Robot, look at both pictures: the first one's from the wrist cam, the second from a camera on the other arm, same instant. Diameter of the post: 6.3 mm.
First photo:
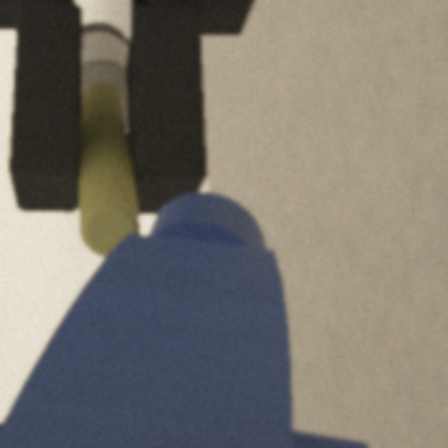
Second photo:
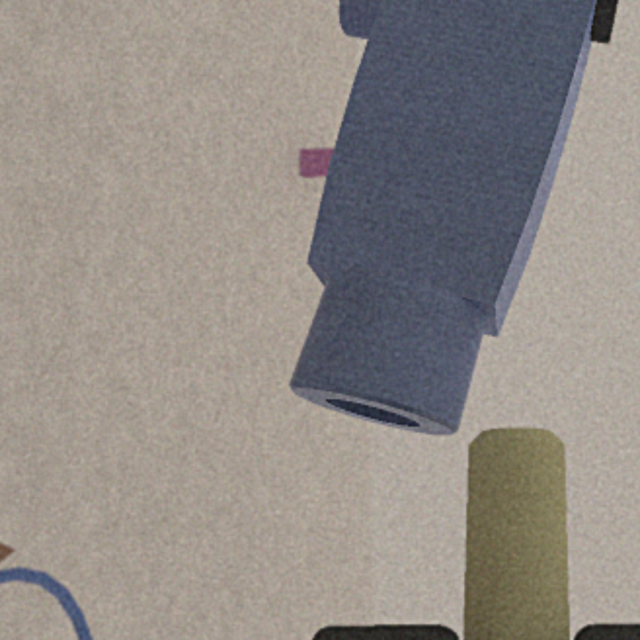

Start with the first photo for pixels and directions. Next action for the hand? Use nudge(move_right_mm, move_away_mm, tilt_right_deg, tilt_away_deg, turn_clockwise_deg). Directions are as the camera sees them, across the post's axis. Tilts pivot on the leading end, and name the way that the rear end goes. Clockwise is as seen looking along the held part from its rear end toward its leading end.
nudge(-9.3, -2.9, 13, 3, 0)
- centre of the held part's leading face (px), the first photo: (207, 247)
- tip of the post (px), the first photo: (110, 231)
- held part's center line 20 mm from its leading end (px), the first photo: (182, 349)
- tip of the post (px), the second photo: (516, 432)
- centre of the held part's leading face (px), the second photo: (373, 413)
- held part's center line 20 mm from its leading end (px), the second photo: (452, 161)
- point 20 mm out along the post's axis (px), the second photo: (516, 166)
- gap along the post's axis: 1.4 mm
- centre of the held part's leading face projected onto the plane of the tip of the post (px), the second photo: (371, 435)
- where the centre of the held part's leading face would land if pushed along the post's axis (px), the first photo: (205, 241)
